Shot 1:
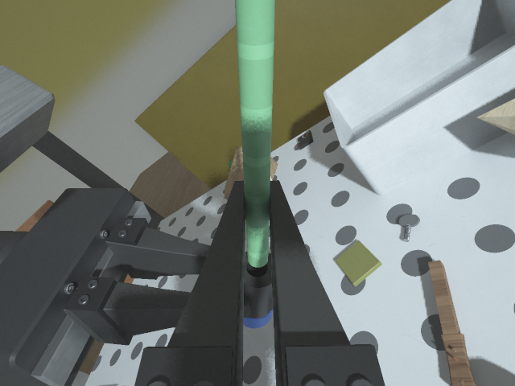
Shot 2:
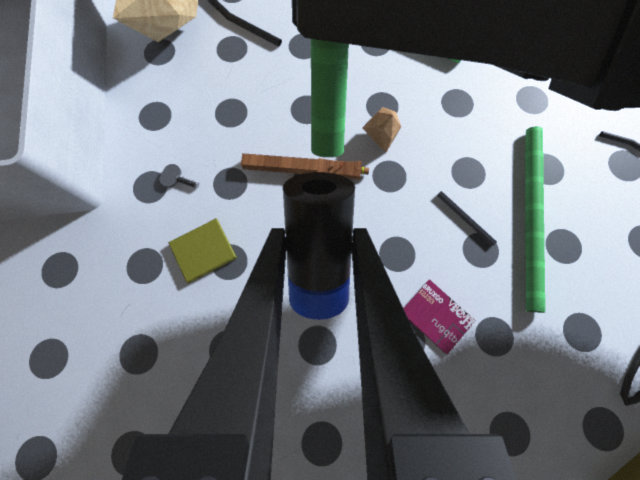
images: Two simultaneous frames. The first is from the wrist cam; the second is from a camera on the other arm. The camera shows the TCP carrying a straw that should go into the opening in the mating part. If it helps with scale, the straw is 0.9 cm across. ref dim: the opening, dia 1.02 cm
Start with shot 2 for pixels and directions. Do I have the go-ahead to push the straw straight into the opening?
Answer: No. Swing the straw's rear end 3° further from the camera, pivoting on its leading end. Move the straw 0.002 m to the left. Then guide it straight in.
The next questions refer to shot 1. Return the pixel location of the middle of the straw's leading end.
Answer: [257, 258]
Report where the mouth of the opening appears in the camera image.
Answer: [257, 267]
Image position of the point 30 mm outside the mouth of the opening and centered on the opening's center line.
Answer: [259, 226]
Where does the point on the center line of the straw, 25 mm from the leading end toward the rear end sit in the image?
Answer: [257, 221]
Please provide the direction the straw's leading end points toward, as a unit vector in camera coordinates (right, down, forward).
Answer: [0.01, 0.73, 0.68]
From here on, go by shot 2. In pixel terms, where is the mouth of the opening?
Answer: [318, 186]
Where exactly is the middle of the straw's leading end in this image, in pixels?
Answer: [327, 150]
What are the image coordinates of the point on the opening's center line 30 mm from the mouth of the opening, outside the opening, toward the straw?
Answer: [318, 77]
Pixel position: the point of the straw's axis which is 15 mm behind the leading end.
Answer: [328, 95]
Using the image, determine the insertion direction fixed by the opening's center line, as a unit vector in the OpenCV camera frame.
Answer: [0.00, 0.84, 0.55]
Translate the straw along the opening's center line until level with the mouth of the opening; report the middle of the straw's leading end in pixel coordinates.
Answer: [327, 186]
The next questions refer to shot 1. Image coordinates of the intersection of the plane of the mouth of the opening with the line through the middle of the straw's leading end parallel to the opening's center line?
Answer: [257, 272]
